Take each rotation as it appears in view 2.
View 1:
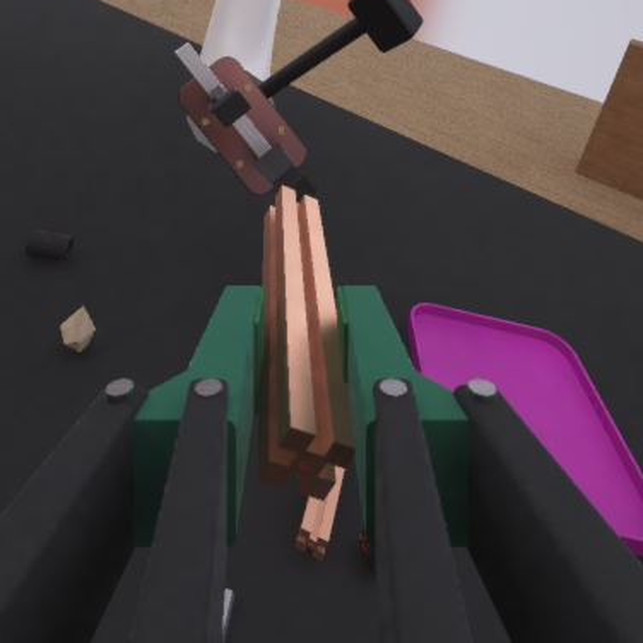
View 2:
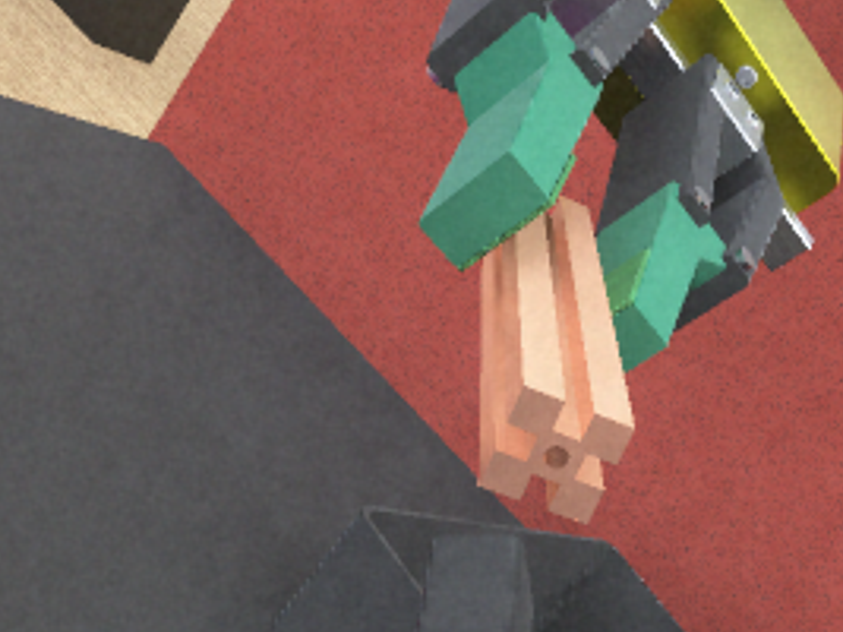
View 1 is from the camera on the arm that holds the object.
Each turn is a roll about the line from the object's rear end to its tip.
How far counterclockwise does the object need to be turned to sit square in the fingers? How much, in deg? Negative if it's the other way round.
-27
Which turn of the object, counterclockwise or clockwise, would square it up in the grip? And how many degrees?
clockwise, 27 deg
